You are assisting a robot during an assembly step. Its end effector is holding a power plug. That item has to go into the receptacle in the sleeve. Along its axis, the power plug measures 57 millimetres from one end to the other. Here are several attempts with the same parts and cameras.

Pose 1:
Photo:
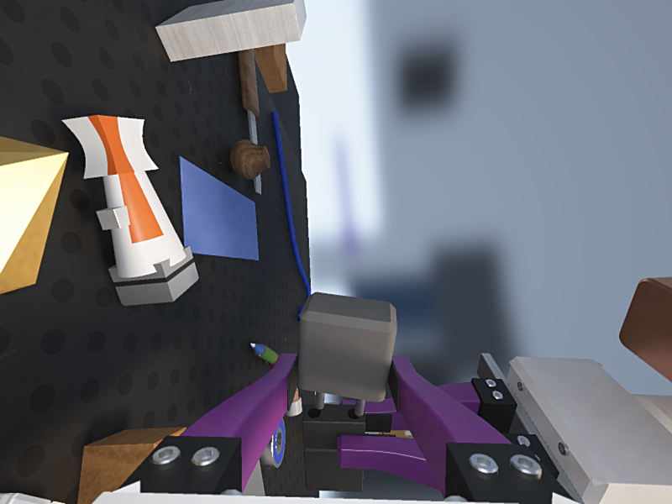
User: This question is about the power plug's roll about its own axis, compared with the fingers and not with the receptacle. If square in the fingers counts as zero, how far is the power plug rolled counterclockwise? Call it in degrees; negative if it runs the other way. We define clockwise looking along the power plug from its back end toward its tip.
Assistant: -6
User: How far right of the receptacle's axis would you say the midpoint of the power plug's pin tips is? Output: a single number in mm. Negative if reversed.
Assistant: 2.3
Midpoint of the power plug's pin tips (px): (338, 409)

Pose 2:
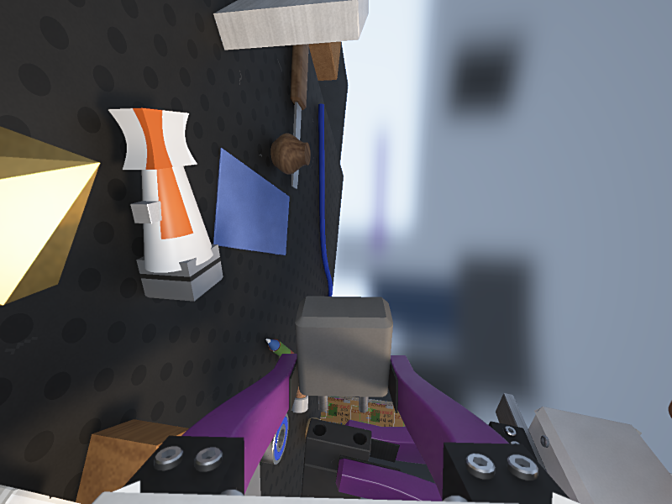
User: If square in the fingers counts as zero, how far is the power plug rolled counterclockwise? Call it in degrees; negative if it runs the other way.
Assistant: 0
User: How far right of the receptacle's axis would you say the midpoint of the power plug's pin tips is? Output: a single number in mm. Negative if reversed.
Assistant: 0.1
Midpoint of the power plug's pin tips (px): (343, 409)

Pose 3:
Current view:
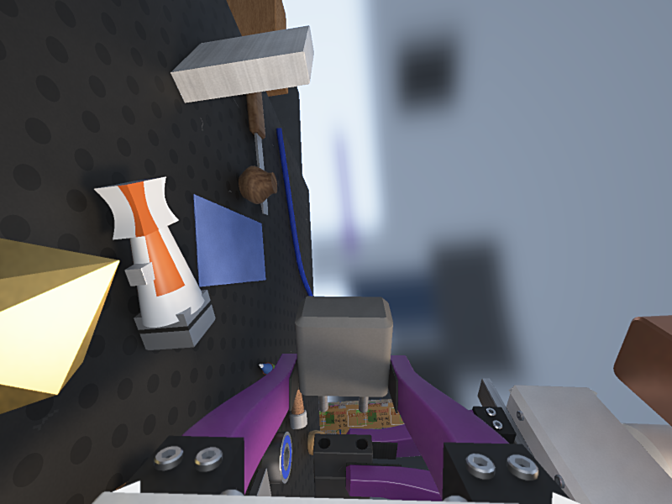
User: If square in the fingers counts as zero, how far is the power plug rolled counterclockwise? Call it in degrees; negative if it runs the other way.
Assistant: 0
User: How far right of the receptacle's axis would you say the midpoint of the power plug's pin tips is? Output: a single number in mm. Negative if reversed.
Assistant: 0.0
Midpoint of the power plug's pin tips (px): (343, 409)

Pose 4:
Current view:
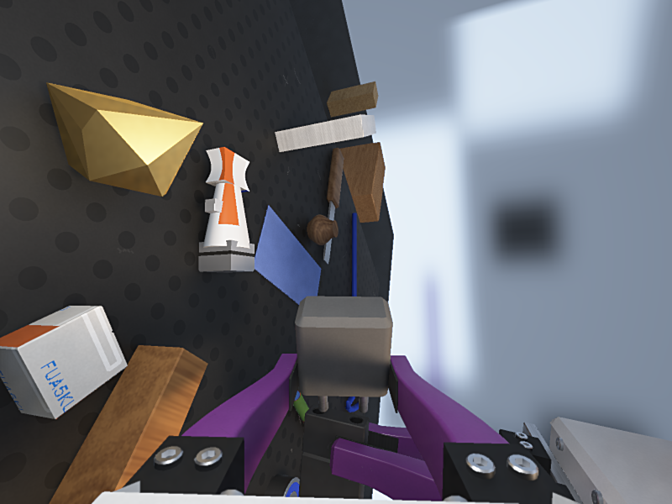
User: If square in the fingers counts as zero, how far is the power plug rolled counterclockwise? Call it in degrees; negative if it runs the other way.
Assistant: 0
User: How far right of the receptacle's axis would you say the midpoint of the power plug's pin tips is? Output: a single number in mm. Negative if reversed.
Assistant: 2.6
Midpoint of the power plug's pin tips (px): (343, 409)
